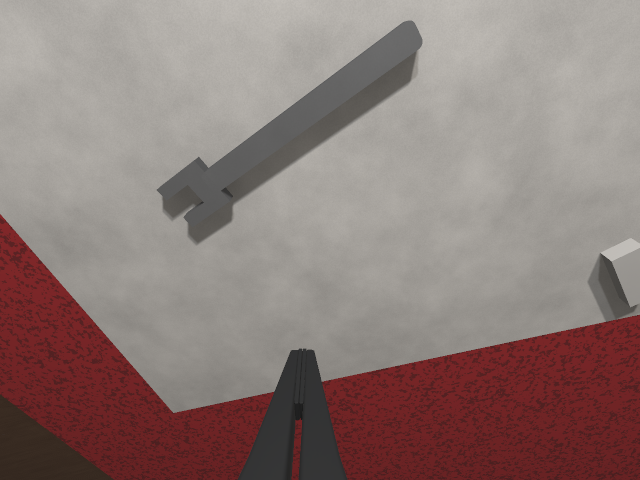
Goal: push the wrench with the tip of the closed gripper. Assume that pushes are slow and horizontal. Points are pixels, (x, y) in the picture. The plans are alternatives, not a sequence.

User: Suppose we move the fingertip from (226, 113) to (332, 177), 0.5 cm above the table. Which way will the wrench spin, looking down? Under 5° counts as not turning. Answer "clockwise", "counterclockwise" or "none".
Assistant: counterclockwise

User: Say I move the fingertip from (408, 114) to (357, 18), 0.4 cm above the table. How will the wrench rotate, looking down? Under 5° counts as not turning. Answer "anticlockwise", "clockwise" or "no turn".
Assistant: anticlockwise

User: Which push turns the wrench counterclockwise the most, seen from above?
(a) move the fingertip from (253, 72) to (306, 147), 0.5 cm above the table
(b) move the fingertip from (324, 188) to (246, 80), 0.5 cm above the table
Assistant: (b)

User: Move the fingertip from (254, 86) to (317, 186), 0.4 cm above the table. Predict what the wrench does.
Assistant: It slides, and turns clockwise by about 35° (seen from above).

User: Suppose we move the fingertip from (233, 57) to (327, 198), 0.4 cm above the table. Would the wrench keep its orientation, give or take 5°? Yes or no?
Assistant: No

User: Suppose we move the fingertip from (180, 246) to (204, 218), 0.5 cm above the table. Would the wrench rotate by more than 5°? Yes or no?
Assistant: No

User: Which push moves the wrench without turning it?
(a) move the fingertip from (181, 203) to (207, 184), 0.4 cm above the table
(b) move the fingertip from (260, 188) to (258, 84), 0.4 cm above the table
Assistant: (a)

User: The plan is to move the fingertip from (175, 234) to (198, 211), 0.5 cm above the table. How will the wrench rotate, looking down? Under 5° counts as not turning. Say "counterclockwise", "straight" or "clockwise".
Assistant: straight

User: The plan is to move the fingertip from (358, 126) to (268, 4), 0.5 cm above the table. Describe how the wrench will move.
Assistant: It slides, and turns counterclockwise by about 40° (seen from above).

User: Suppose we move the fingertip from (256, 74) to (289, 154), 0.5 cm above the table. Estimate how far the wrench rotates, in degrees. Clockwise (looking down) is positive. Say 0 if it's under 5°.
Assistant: 19

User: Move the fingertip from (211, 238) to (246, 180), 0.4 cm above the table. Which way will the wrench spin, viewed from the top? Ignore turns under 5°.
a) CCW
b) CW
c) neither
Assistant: c
